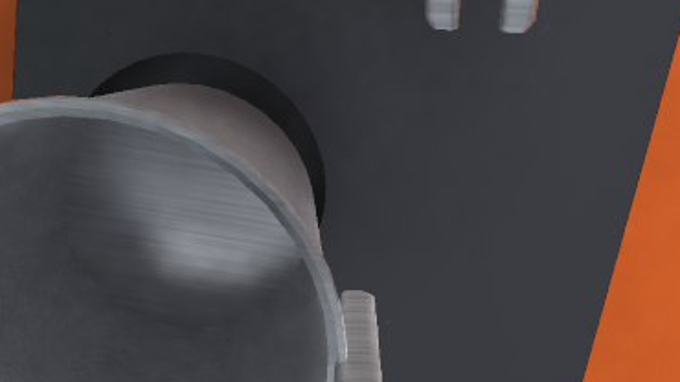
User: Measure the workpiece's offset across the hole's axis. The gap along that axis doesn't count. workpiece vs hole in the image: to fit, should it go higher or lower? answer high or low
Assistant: high
